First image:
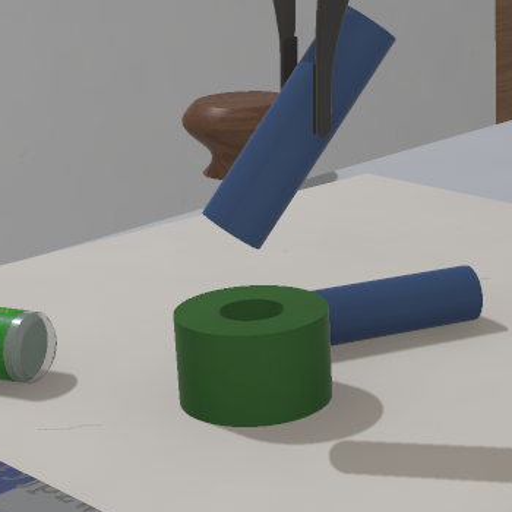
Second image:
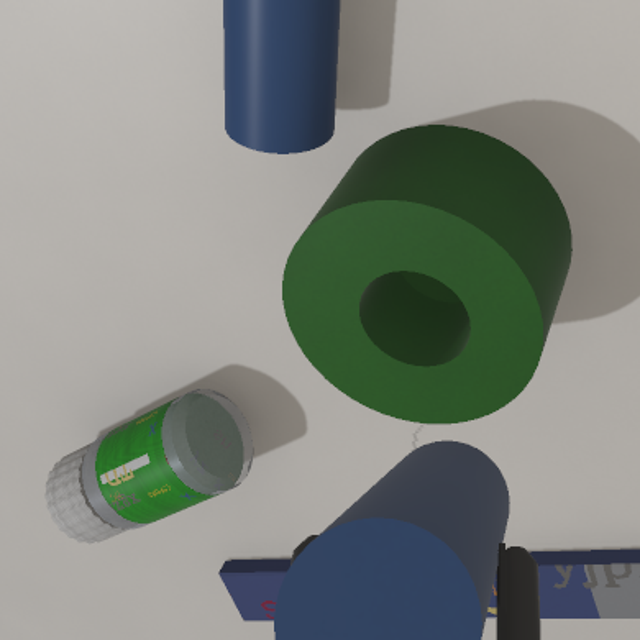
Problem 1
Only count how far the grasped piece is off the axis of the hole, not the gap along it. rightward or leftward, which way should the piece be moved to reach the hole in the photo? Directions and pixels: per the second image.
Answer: leftward

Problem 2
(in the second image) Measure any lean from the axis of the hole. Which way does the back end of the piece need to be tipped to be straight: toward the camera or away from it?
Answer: The back end needs to be tipped away from the camera.

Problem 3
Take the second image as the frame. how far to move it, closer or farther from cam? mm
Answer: closer, 6.2 mm
